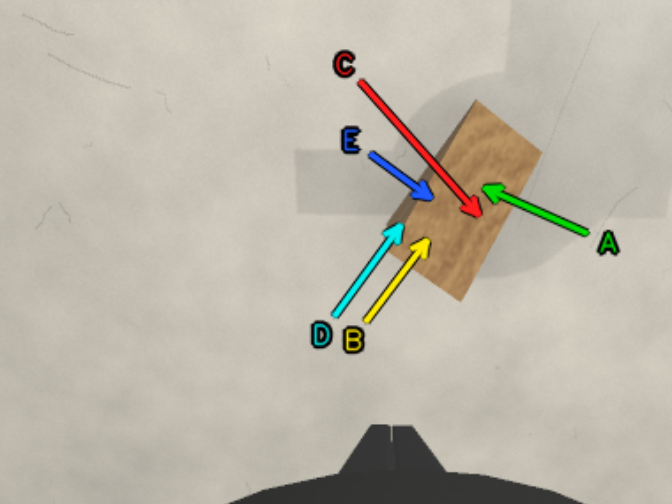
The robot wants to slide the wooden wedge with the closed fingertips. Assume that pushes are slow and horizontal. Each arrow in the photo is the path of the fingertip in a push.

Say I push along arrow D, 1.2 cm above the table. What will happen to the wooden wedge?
It slides, and turns clockwise by about 15° (seen from above).
